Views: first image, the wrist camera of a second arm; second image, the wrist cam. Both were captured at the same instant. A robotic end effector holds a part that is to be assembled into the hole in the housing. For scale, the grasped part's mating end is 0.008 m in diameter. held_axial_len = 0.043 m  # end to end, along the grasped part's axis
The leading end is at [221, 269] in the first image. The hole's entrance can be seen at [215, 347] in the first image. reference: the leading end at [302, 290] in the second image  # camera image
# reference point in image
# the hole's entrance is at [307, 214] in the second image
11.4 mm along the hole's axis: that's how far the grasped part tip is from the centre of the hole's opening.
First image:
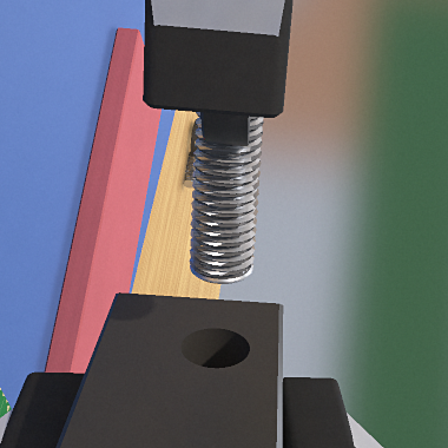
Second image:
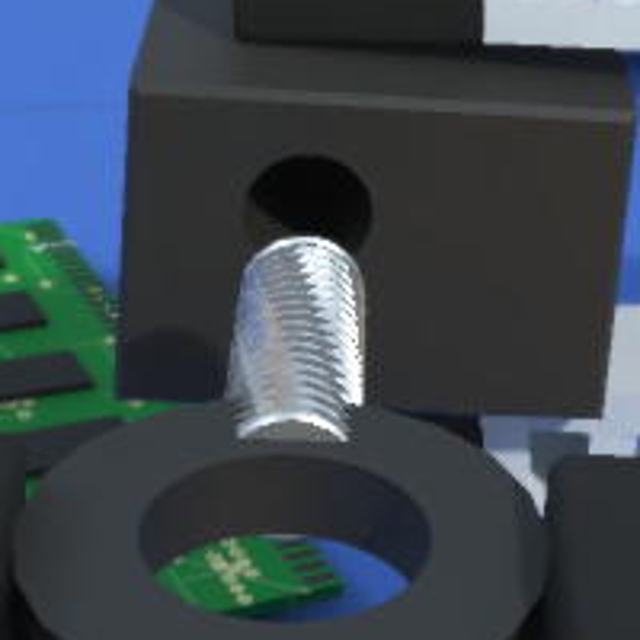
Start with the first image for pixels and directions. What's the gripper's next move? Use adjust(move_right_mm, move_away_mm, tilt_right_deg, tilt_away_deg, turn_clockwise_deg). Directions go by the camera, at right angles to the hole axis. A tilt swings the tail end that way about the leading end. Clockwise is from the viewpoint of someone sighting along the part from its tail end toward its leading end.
adjust(-0.1, 0.1, 0, 0, 0)
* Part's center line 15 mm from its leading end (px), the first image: [227, 155]
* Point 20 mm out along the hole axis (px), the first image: [224, 205]
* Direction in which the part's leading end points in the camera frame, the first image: [-0.09, 0.93, 0.35]
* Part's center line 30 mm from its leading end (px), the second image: [283, 571]
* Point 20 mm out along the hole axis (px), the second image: [296, 359]
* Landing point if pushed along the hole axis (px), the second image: [308, 212]
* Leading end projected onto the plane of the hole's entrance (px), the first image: [216, 347]
